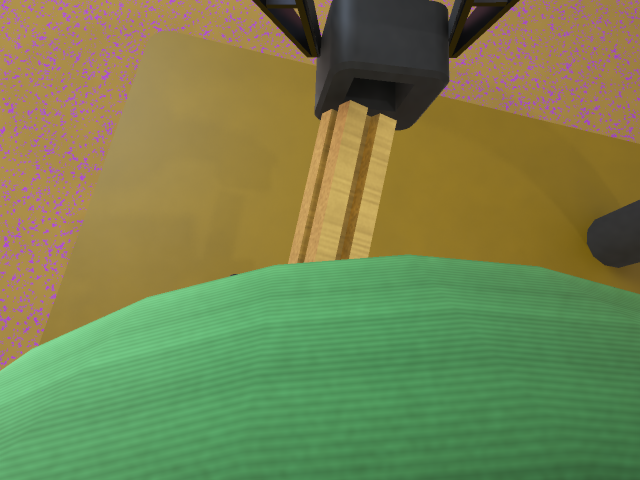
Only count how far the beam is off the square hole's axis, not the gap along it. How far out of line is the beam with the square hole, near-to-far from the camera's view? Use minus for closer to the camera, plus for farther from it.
-1.0 mm

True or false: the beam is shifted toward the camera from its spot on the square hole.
True

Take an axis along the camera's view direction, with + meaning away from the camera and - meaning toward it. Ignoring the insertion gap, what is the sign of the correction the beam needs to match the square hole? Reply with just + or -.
+

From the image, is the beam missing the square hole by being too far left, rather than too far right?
Yes

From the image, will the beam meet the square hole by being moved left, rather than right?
No

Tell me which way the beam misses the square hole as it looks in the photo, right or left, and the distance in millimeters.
Left, 4.7 millimeters

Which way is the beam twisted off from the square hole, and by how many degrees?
Clockwise, 20°

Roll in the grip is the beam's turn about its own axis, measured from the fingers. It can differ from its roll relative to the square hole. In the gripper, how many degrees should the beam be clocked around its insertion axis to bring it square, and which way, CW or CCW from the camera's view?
26° CCW

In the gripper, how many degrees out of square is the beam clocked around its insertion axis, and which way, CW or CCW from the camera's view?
26° CW

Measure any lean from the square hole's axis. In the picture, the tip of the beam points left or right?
right

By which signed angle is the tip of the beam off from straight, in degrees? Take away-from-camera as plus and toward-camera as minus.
-3°
